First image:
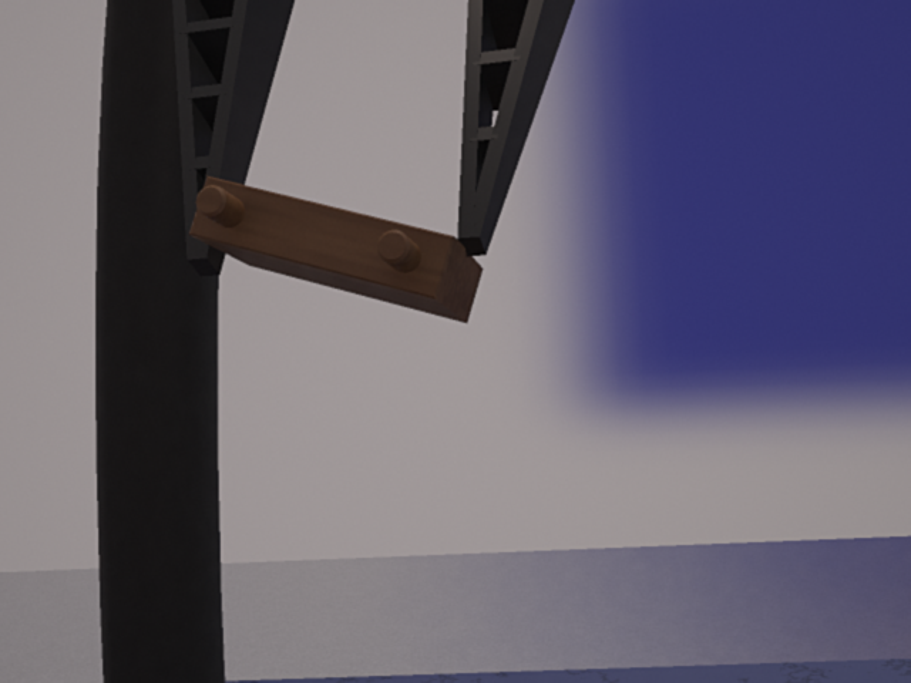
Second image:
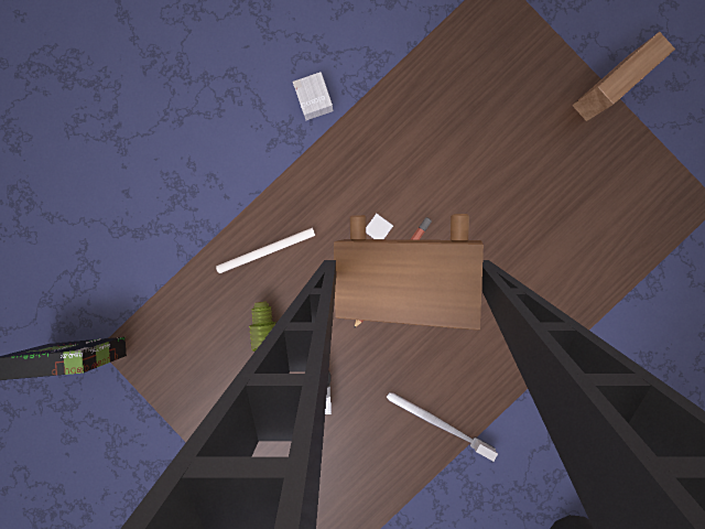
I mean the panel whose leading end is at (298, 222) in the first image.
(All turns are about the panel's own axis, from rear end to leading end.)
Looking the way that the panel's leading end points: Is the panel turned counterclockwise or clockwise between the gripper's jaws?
Counterclockwise

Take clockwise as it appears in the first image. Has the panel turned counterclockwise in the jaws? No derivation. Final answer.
No

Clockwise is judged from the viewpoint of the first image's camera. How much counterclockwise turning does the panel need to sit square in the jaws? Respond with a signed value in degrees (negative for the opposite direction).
18

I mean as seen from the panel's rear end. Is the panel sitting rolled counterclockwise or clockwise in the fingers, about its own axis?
Counterclockwise
